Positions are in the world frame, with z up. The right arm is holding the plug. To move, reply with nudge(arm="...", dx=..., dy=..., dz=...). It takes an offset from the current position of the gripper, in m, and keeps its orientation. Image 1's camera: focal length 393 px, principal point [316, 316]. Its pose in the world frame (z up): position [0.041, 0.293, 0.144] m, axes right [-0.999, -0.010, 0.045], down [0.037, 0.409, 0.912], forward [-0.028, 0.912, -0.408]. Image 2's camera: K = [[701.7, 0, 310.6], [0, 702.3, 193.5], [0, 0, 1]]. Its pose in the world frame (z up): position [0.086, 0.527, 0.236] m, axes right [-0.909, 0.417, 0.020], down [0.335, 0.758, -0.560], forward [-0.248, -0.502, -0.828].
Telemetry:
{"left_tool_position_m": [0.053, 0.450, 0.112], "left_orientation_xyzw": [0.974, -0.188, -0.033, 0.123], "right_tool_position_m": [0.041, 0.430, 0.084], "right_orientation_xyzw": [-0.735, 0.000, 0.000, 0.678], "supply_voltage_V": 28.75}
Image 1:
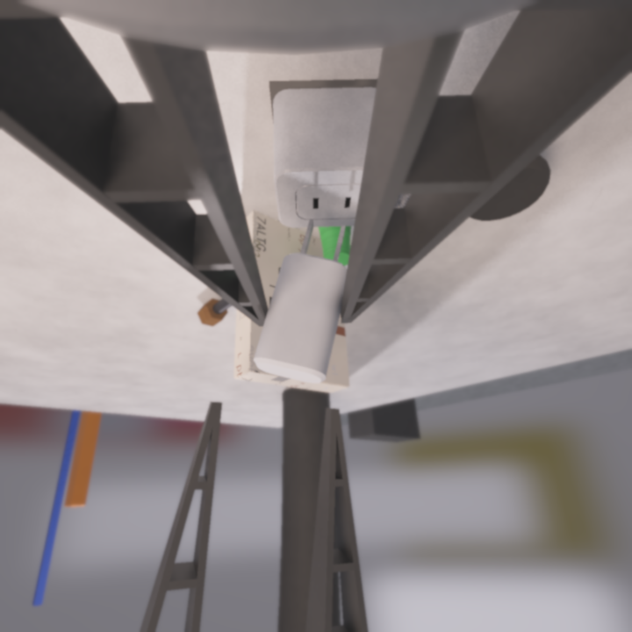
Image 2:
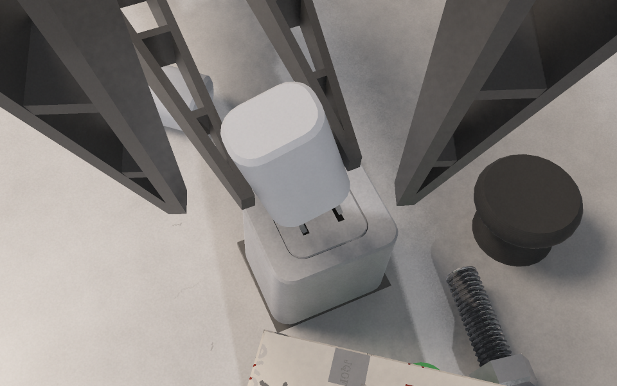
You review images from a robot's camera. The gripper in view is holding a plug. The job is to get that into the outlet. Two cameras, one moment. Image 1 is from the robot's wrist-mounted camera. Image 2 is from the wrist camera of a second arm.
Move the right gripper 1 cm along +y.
nudge(arm="right", dx=0.000, dy=0.010, dz=0.000)

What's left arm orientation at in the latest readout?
[0.974, -0.188, -0.033, 0.123]

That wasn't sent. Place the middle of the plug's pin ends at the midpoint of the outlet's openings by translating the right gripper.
nudge(arm="right", dx=-0.002, dy=-0.004, dz=-0.009)
